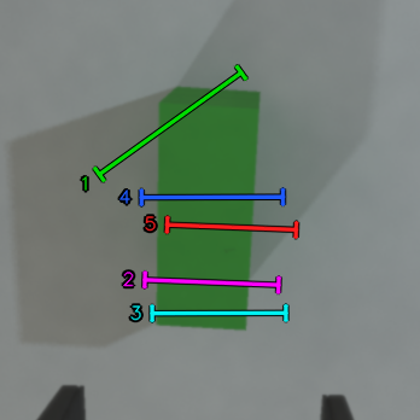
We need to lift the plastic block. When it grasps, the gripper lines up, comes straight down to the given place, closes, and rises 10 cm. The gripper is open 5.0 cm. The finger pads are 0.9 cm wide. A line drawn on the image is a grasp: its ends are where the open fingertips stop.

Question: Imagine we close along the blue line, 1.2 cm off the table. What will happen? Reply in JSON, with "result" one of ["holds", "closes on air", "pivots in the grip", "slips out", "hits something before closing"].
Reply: {"result": "holds"}
